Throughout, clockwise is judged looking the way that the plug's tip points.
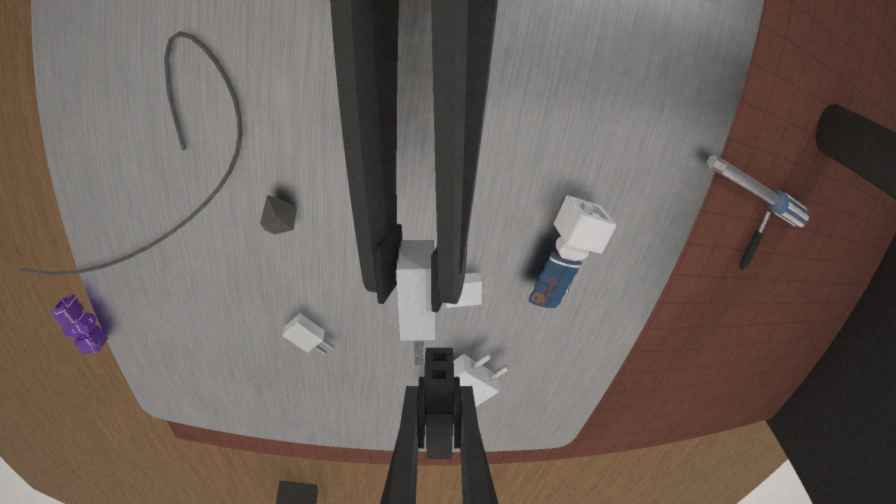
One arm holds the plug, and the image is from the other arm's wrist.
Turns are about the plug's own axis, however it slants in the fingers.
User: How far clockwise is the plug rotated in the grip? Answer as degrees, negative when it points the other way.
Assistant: -16
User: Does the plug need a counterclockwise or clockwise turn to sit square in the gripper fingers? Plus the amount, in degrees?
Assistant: 16° clockwise
